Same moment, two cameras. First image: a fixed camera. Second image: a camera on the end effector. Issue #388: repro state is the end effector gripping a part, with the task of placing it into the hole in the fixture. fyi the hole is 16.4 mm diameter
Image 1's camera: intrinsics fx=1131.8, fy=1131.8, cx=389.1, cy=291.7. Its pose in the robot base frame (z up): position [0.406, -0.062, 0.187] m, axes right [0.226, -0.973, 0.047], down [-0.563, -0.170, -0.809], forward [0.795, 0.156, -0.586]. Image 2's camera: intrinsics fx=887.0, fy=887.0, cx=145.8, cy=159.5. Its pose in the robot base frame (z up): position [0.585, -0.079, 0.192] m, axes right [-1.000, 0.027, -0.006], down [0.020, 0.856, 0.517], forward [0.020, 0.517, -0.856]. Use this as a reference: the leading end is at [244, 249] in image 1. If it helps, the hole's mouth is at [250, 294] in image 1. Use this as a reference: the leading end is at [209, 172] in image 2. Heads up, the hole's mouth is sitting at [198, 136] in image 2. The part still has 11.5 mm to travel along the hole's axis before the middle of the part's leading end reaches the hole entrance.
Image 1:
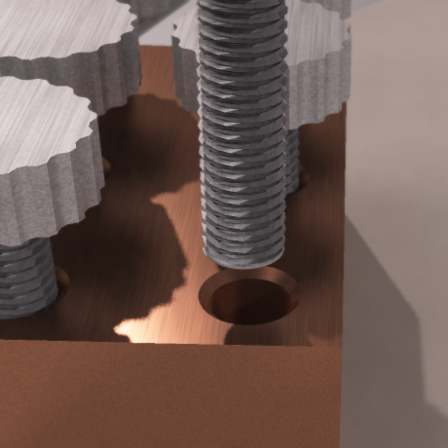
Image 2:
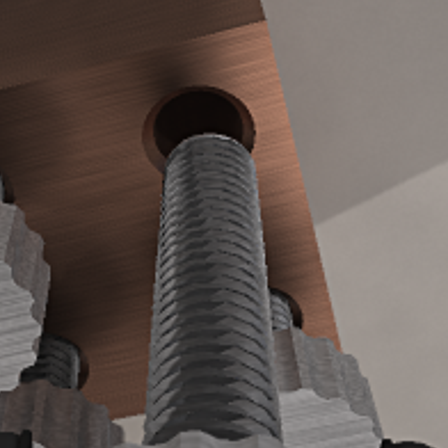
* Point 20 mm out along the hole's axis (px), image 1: [247, 208]
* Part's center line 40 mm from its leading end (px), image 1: [242, 52]
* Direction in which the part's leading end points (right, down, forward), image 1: [-0.06, 0.83, 0.55]
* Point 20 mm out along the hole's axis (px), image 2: [204, 198]
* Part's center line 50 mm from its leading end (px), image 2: [212, 390]
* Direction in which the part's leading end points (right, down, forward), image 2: [0.05, -0.52, 0.86]
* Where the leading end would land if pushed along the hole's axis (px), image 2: [206, 138]
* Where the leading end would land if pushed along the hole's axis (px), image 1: [245, 297]
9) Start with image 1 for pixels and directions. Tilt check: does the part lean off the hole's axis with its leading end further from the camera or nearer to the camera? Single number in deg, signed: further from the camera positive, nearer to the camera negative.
-3
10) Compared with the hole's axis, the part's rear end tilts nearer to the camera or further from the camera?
Further
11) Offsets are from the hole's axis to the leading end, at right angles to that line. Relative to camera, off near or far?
Near
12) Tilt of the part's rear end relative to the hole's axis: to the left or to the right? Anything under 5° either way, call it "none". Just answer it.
none
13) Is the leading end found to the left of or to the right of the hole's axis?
Left
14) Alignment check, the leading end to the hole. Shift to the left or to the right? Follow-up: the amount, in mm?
Right, 1 mm
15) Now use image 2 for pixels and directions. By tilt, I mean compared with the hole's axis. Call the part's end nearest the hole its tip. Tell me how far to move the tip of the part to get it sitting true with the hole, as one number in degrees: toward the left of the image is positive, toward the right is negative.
3°
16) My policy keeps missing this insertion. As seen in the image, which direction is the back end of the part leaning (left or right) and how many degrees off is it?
Left, 3 degrees
